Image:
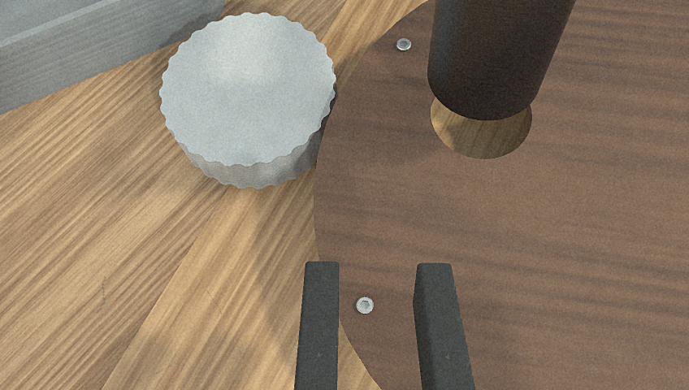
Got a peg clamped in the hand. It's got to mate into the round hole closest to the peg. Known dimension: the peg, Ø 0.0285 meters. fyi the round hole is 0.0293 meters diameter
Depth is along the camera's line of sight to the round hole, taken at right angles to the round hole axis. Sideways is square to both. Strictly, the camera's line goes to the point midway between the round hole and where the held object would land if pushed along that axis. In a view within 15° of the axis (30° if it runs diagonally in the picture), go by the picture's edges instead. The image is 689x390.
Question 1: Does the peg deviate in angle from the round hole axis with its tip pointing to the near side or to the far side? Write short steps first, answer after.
Tip at (483, 73)
20 mm back along its center line: (498, 17)
If it were straight, that would be at (500, 23)
The difference has a component of 5.7 px to the far side
At about 3.72 px/mm, that's 5.7 / 3.72 = 1.5 mm
Its rear end leans asin(1.5 / 20) = 4° that way, so its tip points to the near side
Answer: near side
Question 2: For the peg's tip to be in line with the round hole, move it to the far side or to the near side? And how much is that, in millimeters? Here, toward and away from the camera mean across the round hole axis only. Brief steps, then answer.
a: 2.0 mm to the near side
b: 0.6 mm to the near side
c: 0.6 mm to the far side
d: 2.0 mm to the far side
Tip at (483, 73), round hole at (481, 113)
Gap along the axis ≈ 22.2 mm
Pushed straight in, it lands at (469, 116)
Its miss has a component of 6.0 px to the near side
Scale that way ≈ 3.03 px/mm
Offset = 6.0 / 3.03 = 2.0 mm
Answer: d
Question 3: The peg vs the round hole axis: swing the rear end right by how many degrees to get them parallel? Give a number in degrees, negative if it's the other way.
3
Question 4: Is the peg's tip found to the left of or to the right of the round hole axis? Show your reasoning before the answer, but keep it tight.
Tip at (483, 73), round hole at (481, 113)
Gap along the axis ≈ 22.2 mm
Pushed straight in, it lands at (469, 116)
Its miss has a component of 10.0 px left
Scale that way ≈ 3.49 px/mm
Offset = 10.0 / 3.49 = 2.9 mm
Answer: left
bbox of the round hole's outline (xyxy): [430, 70, 531, 159]
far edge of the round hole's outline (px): (495, 72)
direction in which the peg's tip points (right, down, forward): [0.06, 0.44, 0.90]
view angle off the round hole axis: 31°
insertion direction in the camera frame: [0.04, 0.35, 0.93]
